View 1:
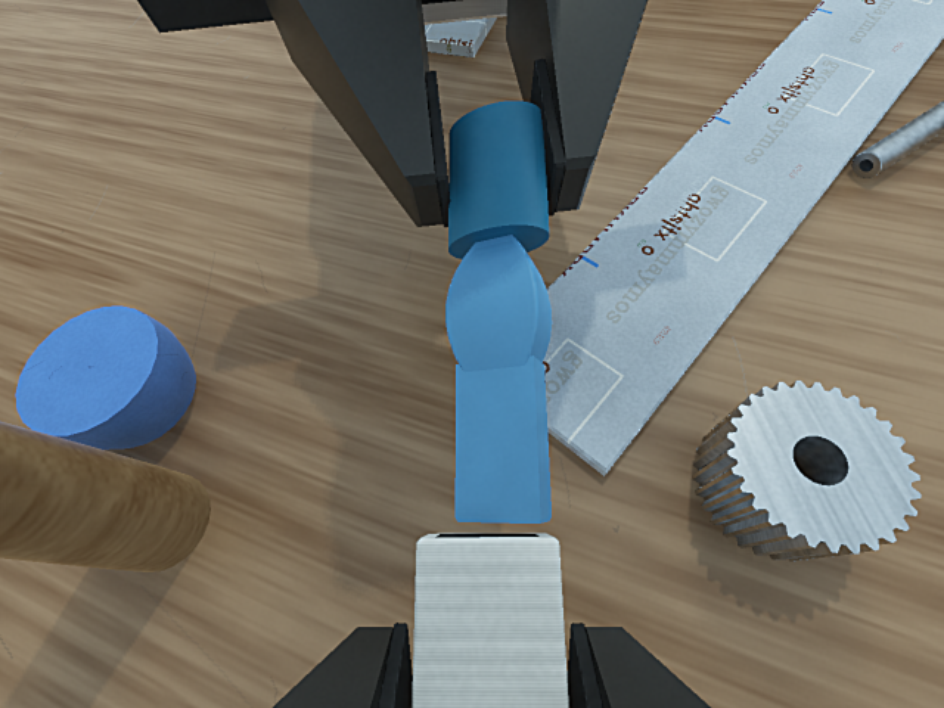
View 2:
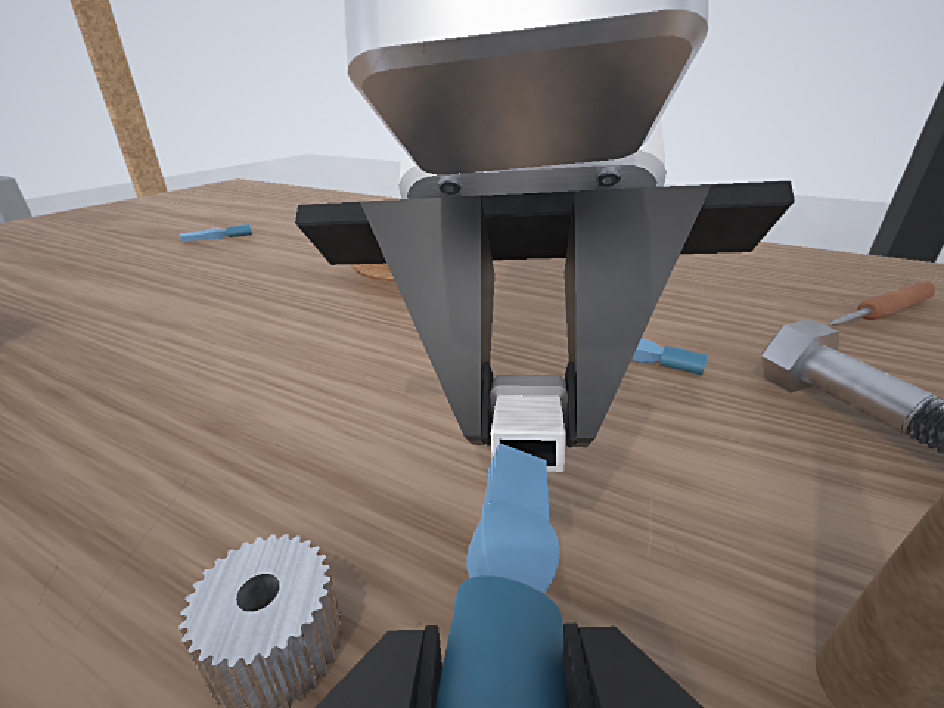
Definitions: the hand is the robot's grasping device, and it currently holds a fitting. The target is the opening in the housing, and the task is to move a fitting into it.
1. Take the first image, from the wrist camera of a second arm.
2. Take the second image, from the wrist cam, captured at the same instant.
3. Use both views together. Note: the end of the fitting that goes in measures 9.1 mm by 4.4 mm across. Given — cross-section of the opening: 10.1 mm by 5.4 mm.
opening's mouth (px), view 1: (487, 535)
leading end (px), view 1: (503, 521)
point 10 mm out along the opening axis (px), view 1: (485, 436)
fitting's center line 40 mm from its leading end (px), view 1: (496, 187)
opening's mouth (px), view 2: (527, 452)
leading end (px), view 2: (518, 460)
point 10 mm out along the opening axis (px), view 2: (527, 486)
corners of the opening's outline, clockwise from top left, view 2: (499, 439), (556, 440), (555, 466), (500, 464)
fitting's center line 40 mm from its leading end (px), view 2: (505, 671)
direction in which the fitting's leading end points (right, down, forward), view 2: [0.12, -0.32, 0.94]
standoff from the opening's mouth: 0.13 cm
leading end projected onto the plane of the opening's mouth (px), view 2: (518, 456)
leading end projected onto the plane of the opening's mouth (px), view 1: (504, 534)
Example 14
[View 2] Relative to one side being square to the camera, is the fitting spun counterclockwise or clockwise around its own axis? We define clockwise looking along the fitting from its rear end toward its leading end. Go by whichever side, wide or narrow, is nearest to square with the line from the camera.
clockwise
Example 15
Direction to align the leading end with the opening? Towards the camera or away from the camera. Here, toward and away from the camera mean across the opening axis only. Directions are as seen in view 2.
towards
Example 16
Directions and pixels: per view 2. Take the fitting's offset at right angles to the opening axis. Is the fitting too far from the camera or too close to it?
Too far from the camera, by 1.0 mm.
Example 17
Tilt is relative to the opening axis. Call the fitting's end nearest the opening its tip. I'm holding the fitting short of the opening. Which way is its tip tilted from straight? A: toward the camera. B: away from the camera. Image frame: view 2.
B
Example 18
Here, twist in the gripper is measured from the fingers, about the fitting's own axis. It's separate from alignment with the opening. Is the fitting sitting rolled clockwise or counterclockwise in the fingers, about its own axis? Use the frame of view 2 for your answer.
clockwise
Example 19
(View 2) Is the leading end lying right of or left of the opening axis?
left
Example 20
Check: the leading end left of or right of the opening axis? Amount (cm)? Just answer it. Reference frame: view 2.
left, 0.17 cm
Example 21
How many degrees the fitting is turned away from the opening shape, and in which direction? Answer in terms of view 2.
22° clockwise
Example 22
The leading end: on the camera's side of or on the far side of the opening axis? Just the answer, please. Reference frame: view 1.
far side
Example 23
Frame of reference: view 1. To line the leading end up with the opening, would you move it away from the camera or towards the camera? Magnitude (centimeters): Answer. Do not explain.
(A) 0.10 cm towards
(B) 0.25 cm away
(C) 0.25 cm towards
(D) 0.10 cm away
A
